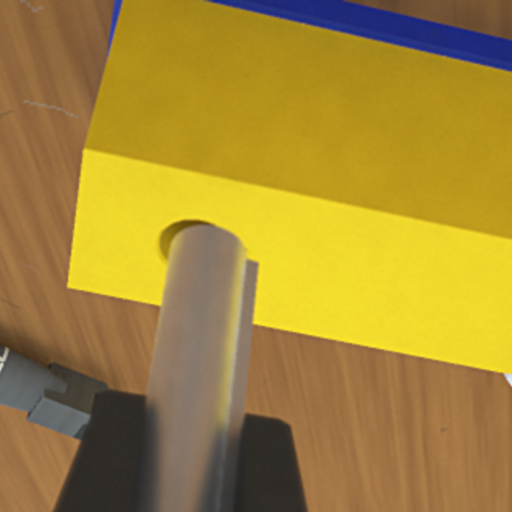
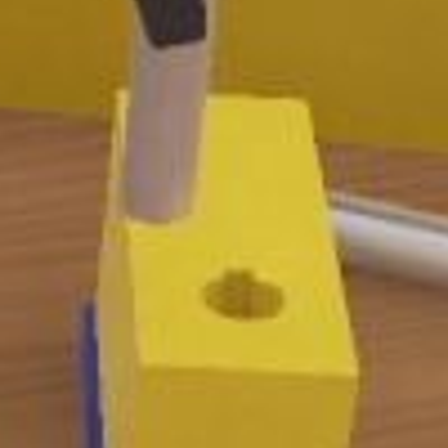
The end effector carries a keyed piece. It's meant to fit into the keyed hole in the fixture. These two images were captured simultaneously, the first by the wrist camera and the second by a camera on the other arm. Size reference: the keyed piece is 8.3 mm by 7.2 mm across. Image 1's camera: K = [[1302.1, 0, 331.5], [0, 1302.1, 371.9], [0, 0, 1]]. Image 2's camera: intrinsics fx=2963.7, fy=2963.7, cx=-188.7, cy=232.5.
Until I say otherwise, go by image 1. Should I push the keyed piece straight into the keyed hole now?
Not yet. Roll the keyed piece 10.7° counterclockwise, as seen from its back end. Move the keyed piece 1 mm left and 9 mm farther from the camera. Then push it straight in.
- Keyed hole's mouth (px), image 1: (196, 249)
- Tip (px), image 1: (208, 250)
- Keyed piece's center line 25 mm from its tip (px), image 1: (179, 465)
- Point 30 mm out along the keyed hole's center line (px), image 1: (156, 487)
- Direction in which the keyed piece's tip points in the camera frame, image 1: [0.04, -0.76, 0.64]
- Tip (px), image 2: (155, 207)
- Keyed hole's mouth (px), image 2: (242, 295)
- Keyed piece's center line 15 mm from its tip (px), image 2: (169, 66)
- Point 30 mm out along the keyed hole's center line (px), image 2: (279, 15)
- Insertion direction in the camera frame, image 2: [-0.03, 0.85, 0.52]
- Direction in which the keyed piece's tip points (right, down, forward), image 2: [-0.03, 0.86, 0.51]
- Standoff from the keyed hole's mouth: 9 mm
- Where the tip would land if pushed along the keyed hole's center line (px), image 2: (147, 285)
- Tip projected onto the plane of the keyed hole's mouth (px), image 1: (218, 188)

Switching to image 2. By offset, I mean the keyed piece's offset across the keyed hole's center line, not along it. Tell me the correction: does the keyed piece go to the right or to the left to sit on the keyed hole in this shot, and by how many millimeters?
To the right, 9 millimeters
